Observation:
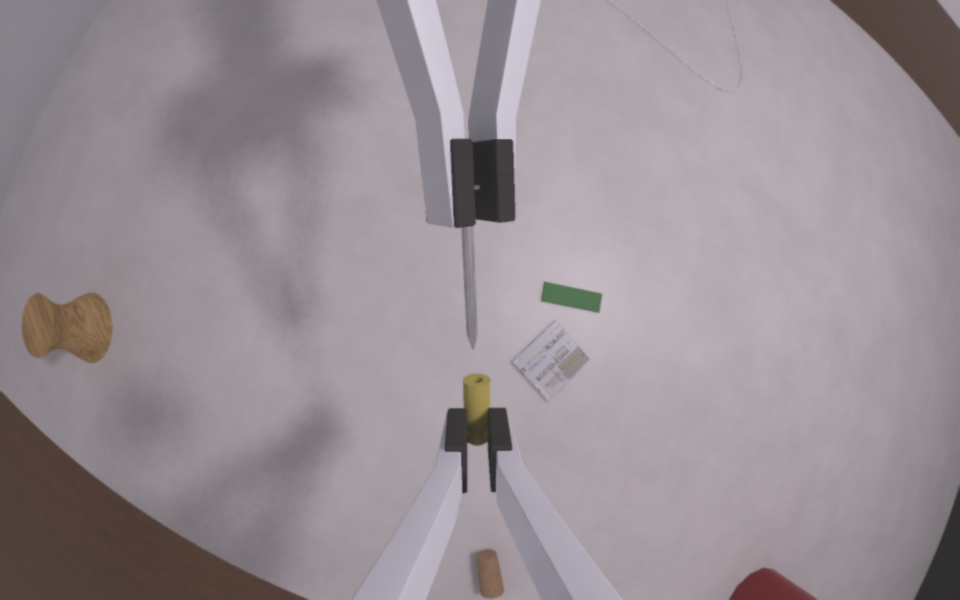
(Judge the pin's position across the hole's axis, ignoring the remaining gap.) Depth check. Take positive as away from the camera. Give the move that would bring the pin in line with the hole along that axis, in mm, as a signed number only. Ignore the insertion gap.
+1.0

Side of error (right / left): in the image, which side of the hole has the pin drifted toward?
Left

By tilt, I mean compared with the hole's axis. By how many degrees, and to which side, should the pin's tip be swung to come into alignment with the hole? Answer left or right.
1.8 degrees, left
